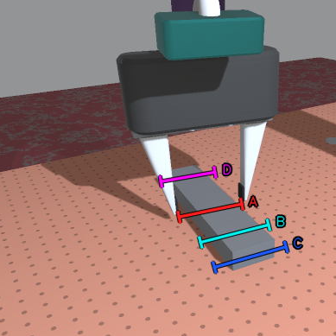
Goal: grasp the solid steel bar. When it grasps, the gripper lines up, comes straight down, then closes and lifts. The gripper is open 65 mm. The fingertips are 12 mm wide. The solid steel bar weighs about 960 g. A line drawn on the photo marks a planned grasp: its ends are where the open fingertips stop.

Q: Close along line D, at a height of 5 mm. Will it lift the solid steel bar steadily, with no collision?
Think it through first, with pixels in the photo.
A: Open fingertips: (160, 181) and (214, 172)
Way in: clear.
The fingers overlap it by 13 mm from their tips.
Width at the pads: 38 mm
Once gripped, the pads press on it head-on.
Weight: about 960 g
Center of mass: (211, 208), 87 mm horizontally from the middle of where it's gripped
That's more twist than the pads can resist.
Answer: No.
